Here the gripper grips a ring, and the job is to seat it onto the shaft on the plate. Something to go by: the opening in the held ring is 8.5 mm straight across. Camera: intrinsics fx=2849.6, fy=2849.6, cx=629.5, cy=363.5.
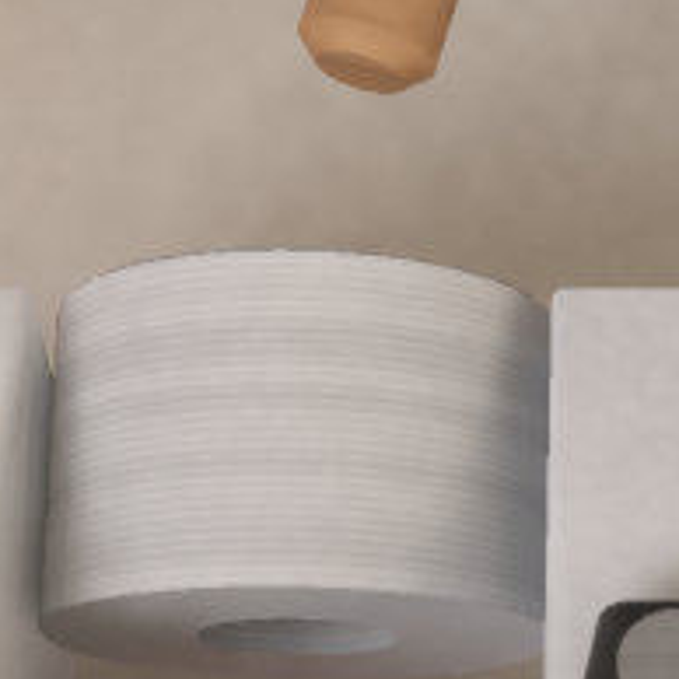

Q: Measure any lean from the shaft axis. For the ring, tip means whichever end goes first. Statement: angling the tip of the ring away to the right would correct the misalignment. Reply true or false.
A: true

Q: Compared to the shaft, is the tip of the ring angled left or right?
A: Left.

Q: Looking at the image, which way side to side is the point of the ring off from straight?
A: Left

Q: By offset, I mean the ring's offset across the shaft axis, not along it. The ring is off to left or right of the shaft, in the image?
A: Right

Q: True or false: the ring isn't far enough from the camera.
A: False

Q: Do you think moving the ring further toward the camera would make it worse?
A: No
